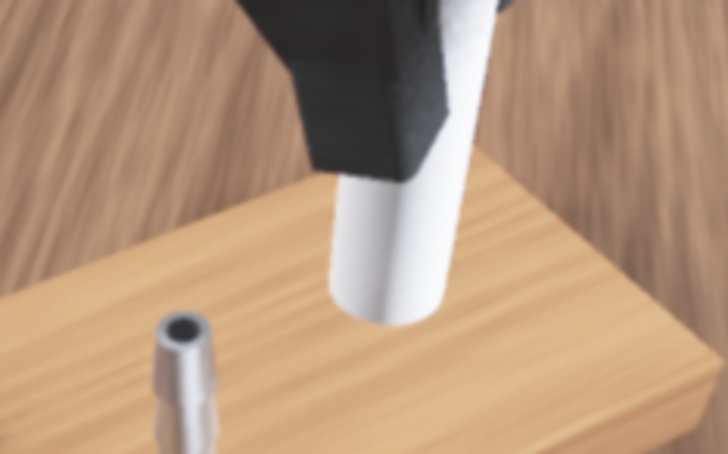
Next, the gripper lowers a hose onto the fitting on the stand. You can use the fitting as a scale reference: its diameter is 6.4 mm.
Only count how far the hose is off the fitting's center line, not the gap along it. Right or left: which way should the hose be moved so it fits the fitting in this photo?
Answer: left
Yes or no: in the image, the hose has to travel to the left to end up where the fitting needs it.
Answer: Yes
